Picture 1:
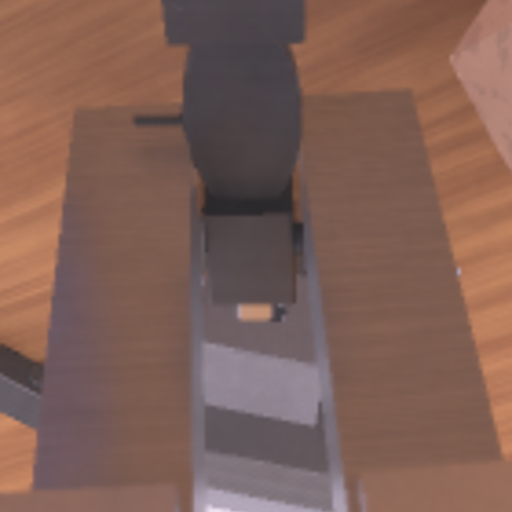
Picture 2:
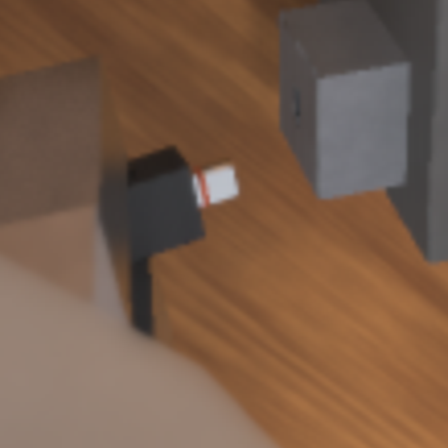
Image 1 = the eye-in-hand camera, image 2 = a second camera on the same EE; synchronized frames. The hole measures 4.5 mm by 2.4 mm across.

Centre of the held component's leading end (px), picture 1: [255, 312]
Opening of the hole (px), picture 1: [265, 310]
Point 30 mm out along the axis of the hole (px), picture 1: [290, 114]
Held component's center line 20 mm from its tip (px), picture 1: [247, 185]
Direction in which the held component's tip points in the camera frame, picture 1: [0.01, 0.76, 0.65]
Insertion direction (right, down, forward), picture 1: [-0.11, 0.80, 0.59]
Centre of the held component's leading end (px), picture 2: [232, 176]
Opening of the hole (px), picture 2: [296, 105]
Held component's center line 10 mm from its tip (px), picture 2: [144, 206]
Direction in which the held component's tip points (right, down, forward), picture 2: [0.94, -0.30, 0.18]
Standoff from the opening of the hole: 10.5 mm
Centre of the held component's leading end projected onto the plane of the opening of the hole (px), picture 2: [326, 158]
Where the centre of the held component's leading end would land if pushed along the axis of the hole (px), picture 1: [248, 375]

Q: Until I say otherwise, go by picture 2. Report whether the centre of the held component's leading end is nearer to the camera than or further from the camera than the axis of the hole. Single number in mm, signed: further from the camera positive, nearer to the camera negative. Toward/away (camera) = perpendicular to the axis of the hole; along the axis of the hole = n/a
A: -8.1

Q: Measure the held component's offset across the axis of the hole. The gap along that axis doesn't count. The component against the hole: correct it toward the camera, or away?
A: away

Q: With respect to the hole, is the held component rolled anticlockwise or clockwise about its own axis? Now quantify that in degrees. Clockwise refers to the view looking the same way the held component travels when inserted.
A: Hard to tell from this view: probably between 6° anticlockwise and 36° anticlockwise. I'd look again from closer, or from another side.

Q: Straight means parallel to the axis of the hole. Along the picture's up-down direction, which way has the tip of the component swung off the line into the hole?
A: Upward

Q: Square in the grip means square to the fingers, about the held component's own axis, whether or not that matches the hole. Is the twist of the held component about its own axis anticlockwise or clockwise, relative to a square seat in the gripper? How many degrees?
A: Unclear from this view: probably between 28° clockwise and 1° anticlockwise. I'd look again from closer, or from another side.

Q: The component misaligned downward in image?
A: Yes

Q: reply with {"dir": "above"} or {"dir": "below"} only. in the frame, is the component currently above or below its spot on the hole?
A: {"dir": "below"}

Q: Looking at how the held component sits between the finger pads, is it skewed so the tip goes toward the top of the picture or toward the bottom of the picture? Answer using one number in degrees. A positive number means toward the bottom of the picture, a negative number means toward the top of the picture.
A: 0

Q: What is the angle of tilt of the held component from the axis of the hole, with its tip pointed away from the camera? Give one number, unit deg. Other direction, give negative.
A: 1

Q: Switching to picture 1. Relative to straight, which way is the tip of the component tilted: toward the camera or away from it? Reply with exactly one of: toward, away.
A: away

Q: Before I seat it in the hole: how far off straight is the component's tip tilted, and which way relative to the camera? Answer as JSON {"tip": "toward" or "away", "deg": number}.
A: {"tip": "away", "deg": 5}
